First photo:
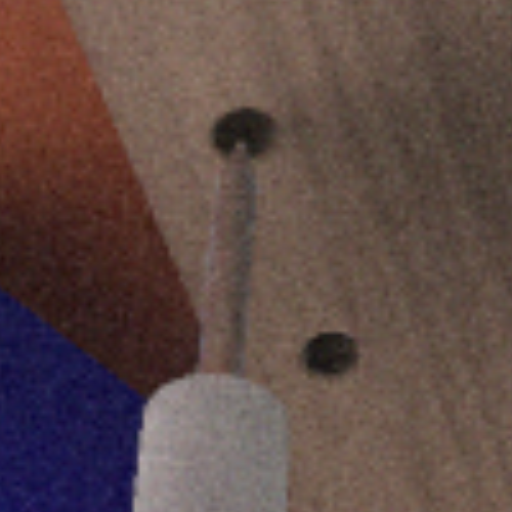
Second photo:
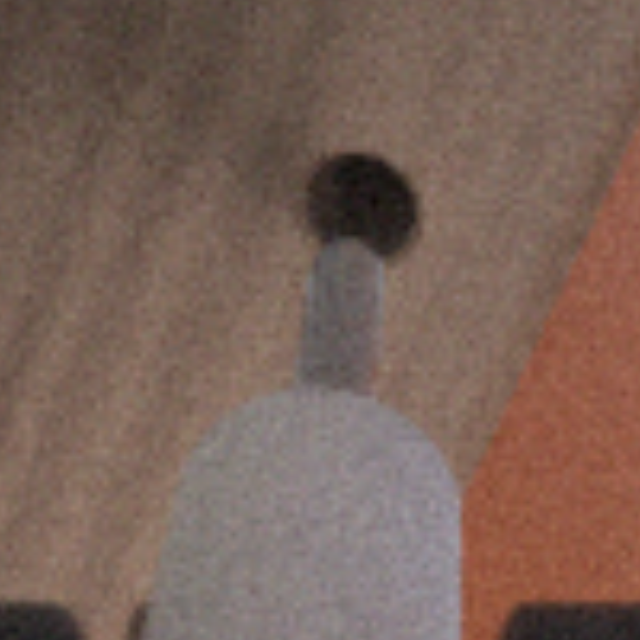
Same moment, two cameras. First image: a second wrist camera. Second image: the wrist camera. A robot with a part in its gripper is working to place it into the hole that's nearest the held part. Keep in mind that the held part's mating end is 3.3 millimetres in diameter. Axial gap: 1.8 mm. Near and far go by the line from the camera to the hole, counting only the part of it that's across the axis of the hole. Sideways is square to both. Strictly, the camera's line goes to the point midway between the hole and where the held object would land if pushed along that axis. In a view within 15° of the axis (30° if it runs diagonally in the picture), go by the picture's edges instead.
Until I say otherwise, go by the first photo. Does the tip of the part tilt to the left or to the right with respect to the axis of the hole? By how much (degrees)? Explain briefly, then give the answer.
Tip at x=240, y=143
30 mm back along its center line: x=216, y=424
If it were straight, that would be at x=248, y=403
The difference has a component of 32.7 px to the left
At about 14.68 px/mm, that's 32.7 / 14.68 = 2.2 mm
Its rear end leans asin(2.2 / 30) = 4° that way, so its tip points to the right
Answer: 4 degrees right

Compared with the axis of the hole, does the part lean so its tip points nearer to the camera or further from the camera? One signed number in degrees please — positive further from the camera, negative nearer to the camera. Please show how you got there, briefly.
If it were straight, the part would be seen about 36° from end-on
It's seen about 40° from end-on
Its rear end leans 40 - 36 = 4° further from the camera, so its tip points nearer to the camera
Answer: -4
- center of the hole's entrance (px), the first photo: x=245, y=137
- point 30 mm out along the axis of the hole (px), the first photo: x=254, y=392
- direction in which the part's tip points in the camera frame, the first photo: [0.09, -0.68, 0.73]
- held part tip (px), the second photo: x=351, y=240
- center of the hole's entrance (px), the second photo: x=358, y=211
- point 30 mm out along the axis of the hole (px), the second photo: x=243, y=482
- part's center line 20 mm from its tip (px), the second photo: x=331, y=412
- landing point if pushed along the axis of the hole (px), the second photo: x=357, y=227
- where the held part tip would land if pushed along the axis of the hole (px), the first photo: x=239, y=130
